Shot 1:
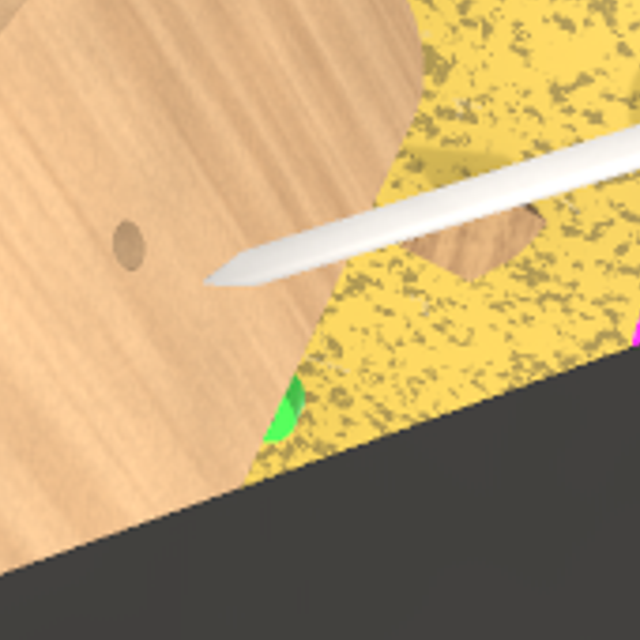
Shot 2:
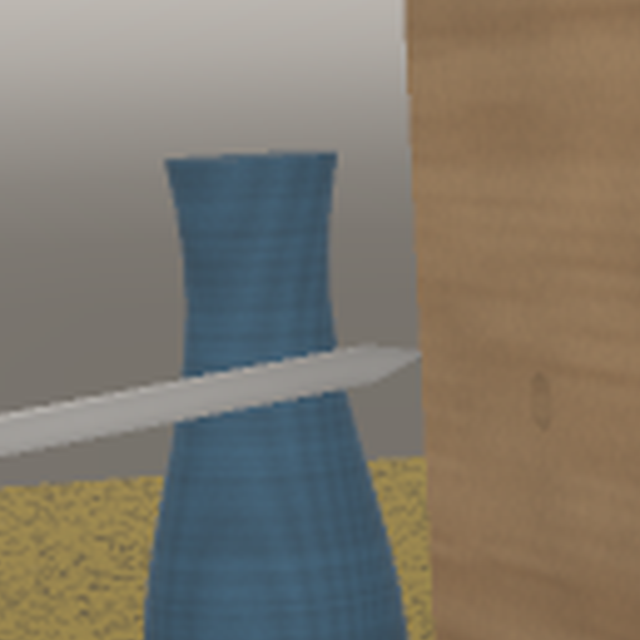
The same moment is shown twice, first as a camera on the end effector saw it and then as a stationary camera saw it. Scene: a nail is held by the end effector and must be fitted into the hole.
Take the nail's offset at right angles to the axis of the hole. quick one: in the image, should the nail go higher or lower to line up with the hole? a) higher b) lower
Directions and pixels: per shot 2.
b
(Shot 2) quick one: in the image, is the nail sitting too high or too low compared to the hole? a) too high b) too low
a
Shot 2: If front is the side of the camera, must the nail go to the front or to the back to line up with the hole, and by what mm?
To the front, 1.5 mm.
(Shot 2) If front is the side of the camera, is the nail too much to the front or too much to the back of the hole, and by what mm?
Too much to the back, 1.5 mm.
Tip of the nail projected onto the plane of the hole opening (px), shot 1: (119, 295)
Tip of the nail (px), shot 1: (205, 282)
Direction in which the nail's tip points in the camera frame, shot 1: [-0.79, 0.29, 0.54]
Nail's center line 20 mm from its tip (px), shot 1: (405, 219)
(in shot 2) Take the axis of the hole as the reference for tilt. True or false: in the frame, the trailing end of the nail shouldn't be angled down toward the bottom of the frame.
True
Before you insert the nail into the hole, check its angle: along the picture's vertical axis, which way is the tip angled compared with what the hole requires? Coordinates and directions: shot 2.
Up
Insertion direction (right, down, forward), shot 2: [0.94, -0.07, 0.35]
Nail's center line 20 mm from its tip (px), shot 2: (194, 398)
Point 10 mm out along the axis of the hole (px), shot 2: (426, 411)
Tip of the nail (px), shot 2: (420, 354)
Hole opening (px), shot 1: (129, 245)
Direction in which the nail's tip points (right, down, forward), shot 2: [0.90, -0.16, 0.42]
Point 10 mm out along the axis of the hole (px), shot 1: (218, 230)
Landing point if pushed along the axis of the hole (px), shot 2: (529, 345)
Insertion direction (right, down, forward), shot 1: [-0.80, 0.17, 0.57]
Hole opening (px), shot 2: (541, 401)
